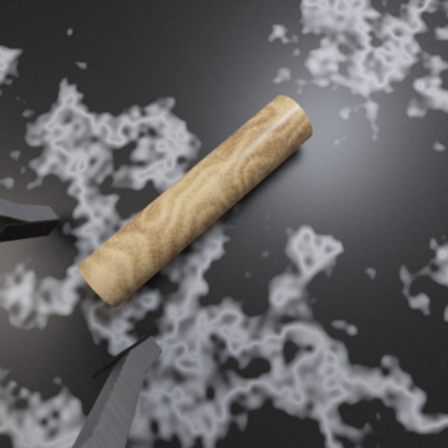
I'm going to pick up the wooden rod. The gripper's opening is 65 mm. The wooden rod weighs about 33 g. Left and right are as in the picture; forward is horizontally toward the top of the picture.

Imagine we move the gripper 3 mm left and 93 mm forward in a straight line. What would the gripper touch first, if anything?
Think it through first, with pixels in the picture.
Path of the gripper's tip: [96, 282] to [102, 94]
Height above the table: 7 mm to 7 mm
After 22 mm, a finger hits the wooden rod at [125, 299].
Answer: The wooden rod
